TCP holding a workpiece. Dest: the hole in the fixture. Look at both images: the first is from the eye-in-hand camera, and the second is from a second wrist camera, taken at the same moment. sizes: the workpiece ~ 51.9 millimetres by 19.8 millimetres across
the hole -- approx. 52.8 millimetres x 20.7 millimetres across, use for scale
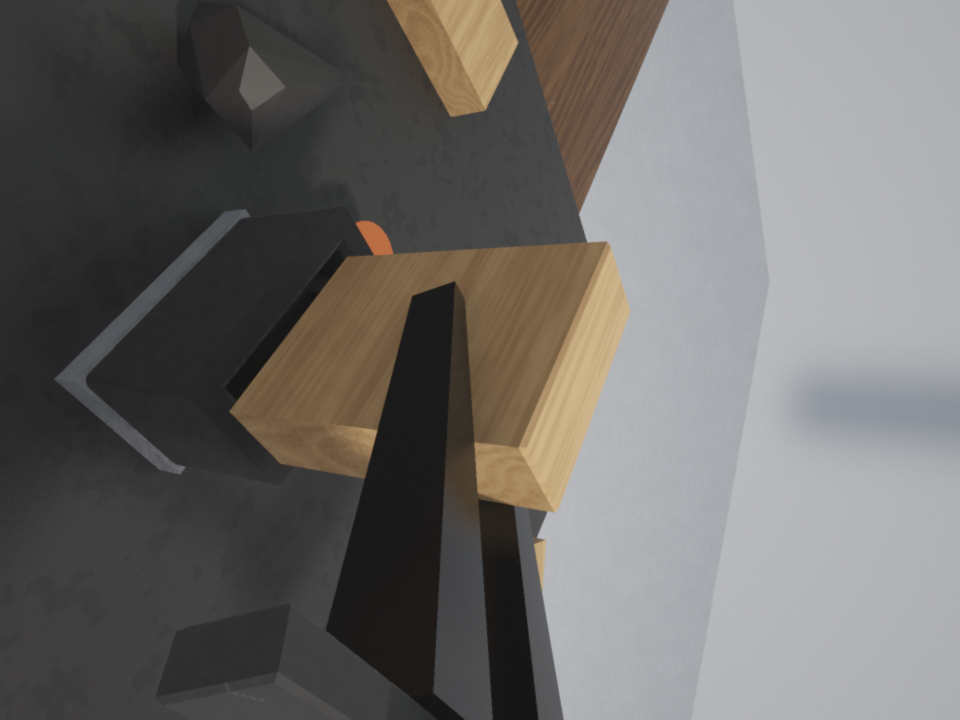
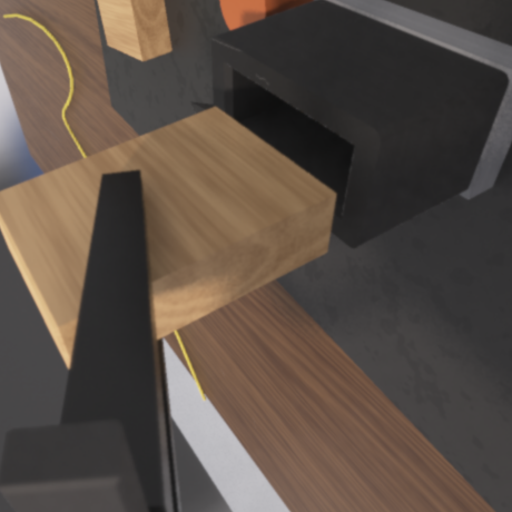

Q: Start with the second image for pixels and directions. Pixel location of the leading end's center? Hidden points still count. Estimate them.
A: [269, 172]
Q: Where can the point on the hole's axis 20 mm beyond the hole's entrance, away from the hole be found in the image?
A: [221, 159]
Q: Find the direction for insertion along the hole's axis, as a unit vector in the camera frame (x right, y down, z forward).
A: [0.88, -0.40, 0.27]
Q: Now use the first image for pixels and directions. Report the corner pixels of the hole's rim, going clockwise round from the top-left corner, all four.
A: [342, 247], [376, 301], [278, 440], [229, 387]
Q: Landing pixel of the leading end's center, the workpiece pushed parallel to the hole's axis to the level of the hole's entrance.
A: [286, 353]
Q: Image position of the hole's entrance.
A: [312, 339]
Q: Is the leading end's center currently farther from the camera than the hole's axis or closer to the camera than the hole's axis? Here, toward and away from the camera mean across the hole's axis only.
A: Closer
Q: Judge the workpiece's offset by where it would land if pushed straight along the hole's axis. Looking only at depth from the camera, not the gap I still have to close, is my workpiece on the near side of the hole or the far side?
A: It's on the near side.
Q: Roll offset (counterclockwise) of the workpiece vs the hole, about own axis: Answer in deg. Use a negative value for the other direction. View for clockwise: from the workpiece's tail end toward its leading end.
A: +0.8
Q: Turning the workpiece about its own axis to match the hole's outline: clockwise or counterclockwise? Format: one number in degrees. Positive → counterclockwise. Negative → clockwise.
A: -0.8
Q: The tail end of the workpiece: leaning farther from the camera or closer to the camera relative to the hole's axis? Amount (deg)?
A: 0.0°
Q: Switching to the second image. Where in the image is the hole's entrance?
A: [278, 135]
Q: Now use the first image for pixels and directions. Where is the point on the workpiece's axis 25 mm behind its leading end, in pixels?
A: [390, 358]
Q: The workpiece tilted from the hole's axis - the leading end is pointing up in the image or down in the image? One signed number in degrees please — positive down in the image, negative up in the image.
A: 0.0
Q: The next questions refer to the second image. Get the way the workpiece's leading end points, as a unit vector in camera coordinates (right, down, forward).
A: [0.88, -0.40, 0.27]
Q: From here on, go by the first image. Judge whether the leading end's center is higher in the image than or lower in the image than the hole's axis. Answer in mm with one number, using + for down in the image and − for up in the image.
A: +4
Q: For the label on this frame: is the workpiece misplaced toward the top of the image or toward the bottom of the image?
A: Bottom
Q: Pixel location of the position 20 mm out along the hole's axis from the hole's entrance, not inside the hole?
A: [368, 341]
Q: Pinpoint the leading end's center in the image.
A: [313, 354]
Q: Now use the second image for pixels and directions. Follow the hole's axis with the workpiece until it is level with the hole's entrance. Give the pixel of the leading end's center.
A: [297, 160]
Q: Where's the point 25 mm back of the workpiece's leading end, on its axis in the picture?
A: [194, 206]
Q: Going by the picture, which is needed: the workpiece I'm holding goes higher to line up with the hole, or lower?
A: higher
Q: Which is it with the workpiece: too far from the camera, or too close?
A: Too close to the camera, 4 mm.
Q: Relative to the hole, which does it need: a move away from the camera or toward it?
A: away
